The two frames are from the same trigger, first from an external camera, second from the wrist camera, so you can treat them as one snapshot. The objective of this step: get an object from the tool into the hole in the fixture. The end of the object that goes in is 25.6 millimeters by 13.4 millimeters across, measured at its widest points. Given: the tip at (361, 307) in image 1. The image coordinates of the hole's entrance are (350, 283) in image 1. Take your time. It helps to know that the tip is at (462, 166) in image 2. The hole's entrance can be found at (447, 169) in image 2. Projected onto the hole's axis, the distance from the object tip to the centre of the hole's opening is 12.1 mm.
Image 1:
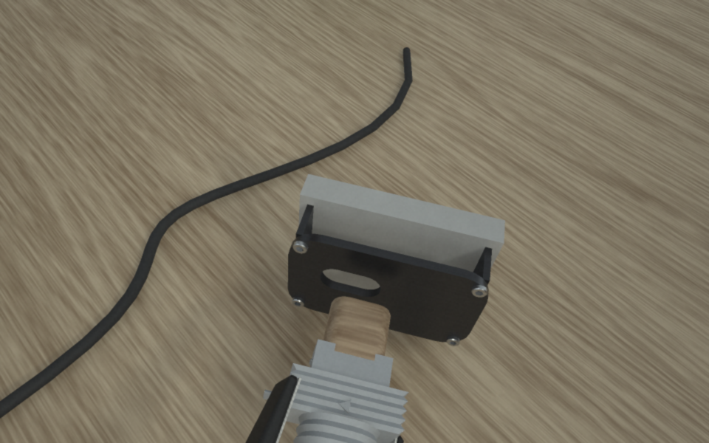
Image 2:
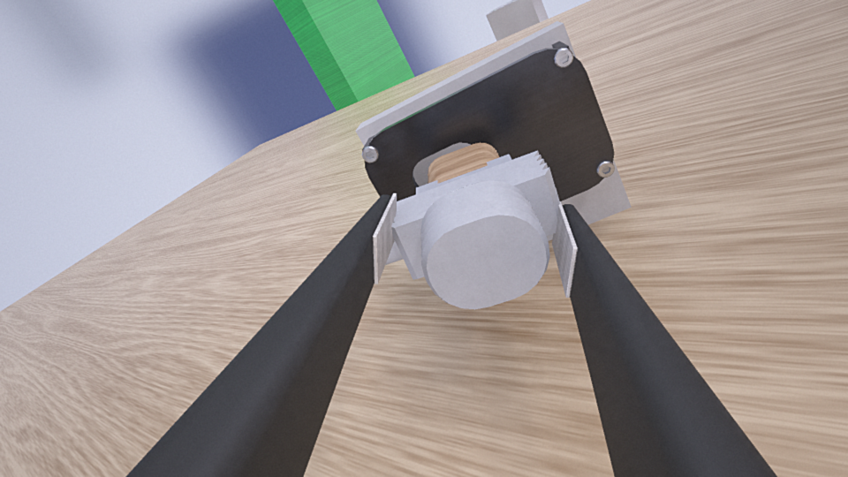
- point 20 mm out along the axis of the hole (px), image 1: (339, 322)
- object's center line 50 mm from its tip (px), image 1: (338, 427)
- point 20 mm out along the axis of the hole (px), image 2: (446, 188)
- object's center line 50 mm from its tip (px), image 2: (478, 229)
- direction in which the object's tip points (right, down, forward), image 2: [0.00, -0.46, 0.89]
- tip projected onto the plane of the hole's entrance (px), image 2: (462, 156)
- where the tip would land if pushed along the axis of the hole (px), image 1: (367, 284)
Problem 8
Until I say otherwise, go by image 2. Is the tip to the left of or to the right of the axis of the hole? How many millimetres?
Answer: right, 5.8 mm
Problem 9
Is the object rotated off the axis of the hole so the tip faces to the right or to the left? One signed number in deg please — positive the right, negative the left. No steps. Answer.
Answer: -4
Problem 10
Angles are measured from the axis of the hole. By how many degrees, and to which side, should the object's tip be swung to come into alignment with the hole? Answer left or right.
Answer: 4 degrees, right
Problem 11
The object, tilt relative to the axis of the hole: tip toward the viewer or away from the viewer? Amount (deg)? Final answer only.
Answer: toward, 1°
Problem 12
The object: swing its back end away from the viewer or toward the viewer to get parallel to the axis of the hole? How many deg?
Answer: toward, 1°
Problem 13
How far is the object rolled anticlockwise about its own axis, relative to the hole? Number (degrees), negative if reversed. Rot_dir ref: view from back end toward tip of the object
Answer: -6
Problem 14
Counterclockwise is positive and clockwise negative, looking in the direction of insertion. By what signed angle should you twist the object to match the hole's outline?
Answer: +6°
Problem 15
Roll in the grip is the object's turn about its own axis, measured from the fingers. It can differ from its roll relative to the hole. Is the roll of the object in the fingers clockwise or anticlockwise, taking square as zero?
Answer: anticlockwise
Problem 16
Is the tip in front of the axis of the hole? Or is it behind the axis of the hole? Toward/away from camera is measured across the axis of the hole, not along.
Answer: in front
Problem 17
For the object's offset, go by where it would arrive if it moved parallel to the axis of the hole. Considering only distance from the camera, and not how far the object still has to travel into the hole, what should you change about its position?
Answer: Move it farther from the camera
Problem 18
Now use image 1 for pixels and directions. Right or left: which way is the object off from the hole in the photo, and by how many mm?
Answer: Right, 7.4 mm
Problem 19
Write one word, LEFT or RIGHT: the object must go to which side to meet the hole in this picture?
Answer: LEFT
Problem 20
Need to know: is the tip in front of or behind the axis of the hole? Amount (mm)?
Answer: in front, 2.5 mm
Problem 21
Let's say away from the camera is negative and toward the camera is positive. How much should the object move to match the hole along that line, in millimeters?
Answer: -2.5 mm
